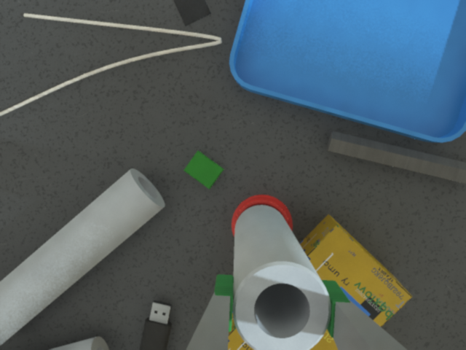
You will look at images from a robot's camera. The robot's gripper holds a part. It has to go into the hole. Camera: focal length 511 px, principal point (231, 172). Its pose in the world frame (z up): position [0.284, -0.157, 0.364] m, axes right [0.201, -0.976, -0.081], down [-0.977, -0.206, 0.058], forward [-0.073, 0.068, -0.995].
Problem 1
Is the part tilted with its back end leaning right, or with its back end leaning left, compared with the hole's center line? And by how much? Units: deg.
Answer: 4 deg right

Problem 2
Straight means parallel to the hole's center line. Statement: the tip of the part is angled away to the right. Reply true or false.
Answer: false

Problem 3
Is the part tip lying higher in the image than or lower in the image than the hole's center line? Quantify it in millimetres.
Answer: 0.1 mm higher

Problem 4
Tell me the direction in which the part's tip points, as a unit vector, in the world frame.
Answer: [-0.01, 0.07, -1.00]

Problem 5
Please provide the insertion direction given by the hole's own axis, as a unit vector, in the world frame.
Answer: [0.00, 0.00, -1.00]

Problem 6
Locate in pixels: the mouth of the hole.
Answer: (261, 228)

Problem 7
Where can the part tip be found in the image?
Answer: (261, 231)

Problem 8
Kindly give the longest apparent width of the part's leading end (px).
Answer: 53

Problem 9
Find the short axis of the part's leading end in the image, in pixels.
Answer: 52

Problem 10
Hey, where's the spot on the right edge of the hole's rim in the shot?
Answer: (287, 228)

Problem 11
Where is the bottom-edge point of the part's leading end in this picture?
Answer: (261, 257)

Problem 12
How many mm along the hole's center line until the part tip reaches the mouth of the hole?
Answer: Can't tell exactly from nearly end-on: roughly 3 to 35 mm. A look from the side would help.

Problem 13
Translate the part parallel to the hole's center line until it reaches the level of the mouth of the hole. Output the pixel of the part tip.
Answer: (261, 228)

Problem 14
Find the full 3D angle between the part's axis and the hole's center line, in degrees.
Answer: 4
